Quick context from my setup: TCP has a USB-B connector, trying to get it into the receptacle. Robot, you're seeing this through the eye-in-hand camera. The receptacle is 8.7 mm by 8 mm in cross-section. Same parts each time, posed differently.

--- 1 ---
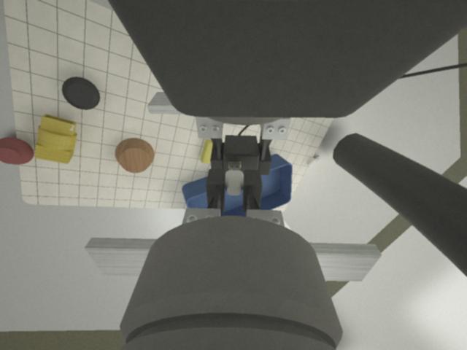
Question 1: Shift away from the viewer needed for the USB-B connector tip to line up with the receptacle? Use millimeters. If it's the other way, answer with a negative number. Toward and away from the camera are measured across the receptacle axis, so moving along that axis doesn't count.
0
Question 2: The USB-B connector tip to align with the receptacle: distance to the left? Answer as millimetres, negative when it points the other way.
0

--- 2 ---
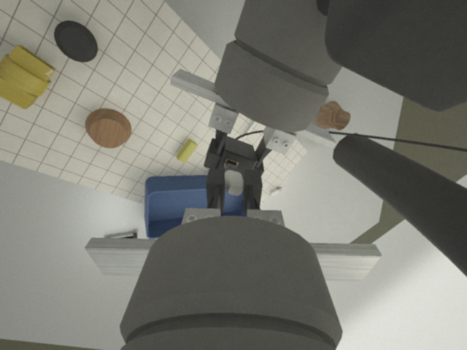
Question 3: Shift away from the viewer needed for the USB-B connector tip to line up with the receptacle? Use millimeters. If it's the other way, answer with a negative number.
-1
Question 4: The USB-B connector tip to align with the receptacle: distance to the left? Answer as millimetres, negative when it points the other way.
-1

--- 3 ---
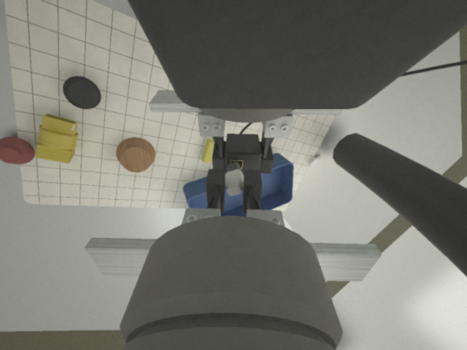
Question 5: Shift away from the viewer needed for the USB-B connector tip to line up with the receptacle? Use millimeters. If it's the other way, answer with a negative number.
-1
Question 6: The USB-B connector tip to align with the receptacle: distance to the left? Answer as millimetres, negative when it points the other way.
-2

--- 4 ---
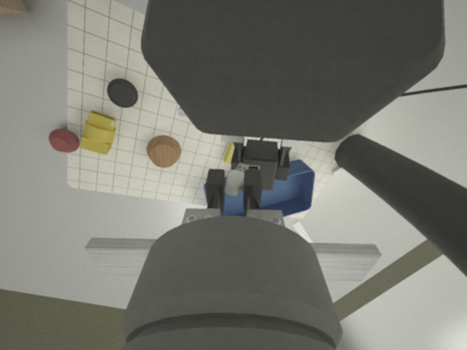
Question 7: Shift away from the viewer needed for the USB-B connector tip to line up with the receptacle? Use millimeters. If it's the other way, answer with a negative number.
6
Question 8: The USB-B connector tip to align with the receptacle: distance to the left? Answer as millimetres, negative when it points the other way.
-8

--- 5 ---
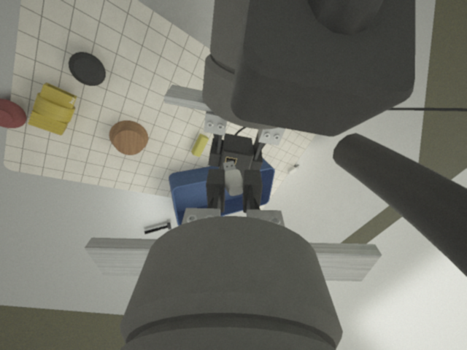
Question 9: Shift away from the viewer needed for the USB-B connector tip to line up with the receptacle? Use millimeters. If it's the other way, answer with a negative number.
9
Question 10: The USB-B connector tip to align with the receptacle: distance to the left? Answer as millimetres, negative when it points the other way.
-1

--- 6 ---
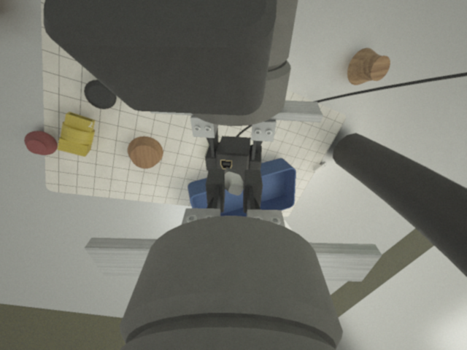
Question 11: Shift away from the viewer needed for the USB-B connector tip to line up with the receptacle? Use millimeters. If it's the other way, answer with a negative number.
2
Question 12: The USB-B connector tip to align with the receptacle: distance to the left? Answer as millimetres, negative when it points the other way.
4

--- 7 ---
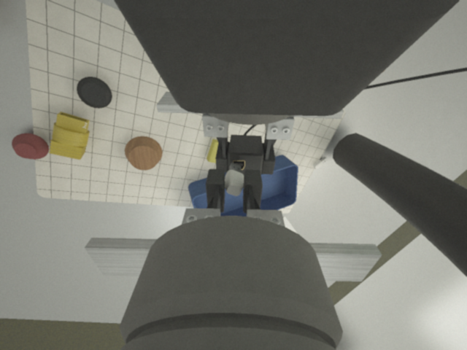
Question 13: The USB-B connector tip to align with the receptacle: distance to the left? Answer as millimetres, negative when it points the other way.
-3

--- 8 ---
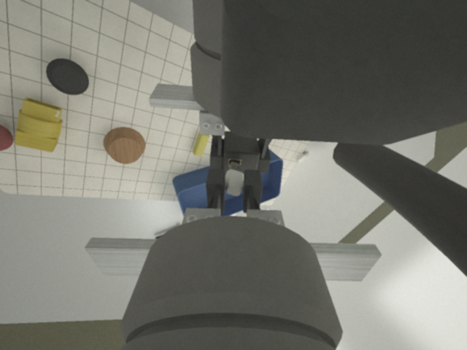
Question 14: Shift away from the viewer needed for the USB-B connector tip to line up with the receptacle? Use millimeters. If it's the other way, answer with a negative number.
-2
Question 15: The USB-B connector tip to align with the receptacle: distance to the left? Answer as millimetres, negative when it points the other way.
0
